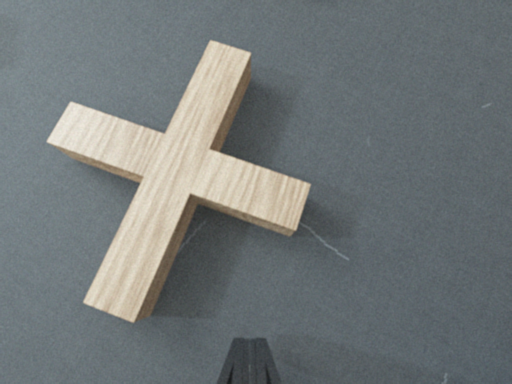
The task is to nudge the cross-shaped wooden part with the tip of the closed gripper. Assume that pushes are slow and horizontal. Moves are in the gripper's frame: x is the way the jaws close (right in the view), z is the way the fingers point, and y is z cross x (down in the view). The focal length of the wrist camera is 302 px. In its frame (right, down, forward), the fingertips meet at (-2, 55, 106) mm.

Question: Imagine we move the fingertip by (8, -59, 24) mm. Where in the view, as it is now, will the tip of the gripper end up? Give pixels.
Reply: (270, 177)

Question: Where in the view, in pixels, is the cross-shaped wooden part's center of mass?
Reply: (182, 170)

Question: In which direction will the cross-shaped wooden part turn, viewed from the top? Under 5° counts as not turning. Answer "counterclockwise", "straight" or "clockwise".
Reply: counterclockwise

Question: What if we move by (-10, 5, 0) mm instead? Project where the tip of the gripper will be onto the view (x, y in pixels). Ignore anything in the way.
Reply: (220, 361)

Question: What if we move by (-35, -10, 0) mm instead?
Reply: (149, 320)

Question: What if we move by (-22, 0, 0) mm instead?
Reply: (187, 348)
